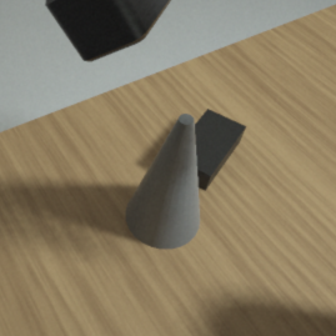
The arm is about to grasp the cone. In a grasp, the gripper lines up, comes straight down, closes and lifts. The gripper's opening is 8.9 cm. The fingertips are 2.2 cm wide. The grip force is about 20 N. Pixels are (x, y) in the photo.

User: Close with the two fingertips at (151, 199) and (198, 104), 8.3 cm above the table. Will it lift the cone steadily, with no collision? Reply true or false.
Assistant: true
